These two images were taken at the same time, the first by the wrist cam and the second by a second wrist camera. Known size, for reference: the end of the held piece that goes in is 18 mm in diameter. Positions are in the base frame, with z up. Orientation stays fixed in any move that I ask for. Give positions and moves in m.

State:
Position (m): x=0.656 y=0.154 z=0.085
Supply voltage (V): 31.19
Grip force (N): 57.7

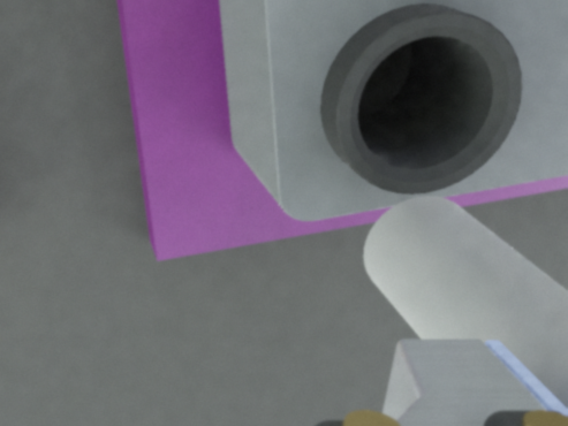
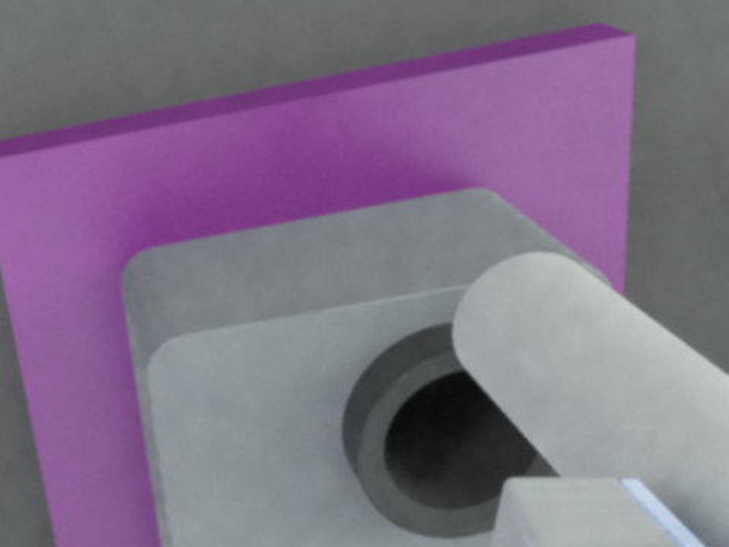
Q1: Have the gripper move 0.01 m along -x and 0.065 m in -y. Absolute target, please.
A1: x=0.646 y=0.089 z=0.085
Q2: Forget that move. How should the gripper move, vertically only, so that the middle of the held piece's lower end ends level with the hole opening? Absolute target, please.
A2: x=0.656 y=0.154 z=0.077
